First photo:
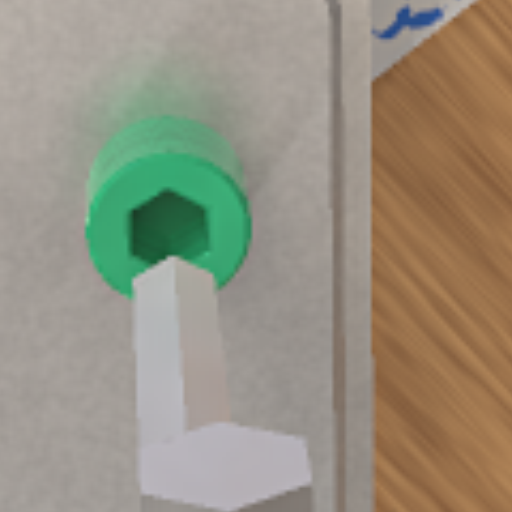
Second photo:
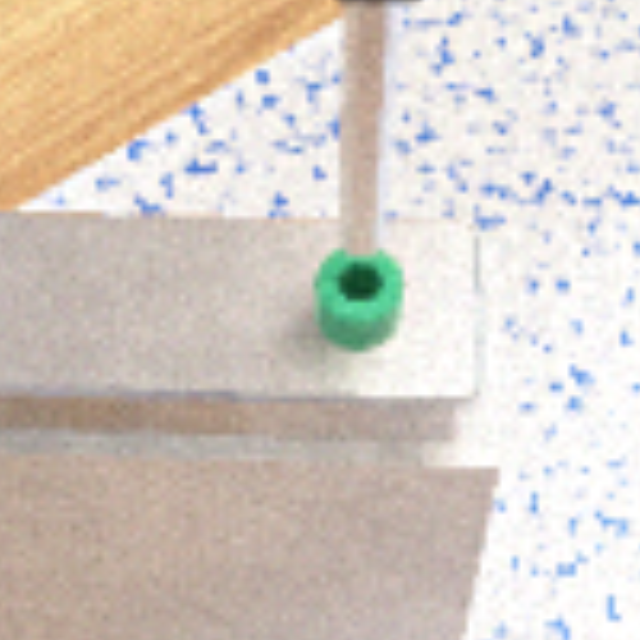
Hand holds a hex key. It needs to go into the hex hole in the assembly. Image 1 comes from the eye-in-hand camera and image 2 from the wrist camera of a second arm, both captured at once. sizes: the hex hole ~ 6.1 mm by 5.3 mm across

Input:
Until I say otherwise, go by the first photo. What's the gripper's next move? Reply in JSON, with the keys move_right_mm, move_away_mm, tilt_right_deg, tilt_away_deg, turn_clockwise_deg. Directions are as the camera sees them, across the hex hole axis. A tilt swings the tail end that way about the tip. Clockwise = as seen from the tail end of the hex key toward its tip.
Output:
{"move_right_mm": 0.0, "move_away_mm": -0.1, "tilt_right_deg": 0, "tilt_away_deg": 0, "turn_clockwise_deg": 0}

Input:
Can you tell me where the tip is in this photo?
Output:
(174, 296)

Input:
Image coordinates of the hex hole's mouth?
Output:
(169, 232)

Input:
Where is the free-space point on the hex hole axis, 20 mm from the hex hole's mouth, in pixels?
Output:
(177, 356)

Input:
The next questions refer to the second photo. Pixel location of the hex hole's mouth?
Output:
(360, 281)

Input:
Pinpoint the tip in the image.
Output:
(361, 238)

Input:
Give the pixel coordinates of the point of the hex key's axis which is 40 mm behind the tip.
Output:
(370, 43)

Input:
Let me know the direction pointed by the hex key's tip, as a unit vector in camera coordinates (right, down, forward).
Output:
[-0.01, 0.55, 0.84]

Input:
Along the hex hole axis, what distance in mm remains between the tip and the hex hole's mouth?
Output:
10.8 mm

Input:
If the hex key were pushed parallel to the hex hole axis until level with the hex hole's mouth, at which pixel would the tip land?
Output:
(359, 282)

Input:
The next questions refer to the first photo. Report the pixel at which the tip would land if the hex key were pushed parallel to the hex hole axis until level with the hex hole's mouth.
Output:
(170, 233)

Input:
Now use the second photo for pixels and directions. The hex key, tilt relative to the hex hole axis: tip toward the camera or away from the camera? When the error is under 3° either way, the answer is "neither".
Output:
neither
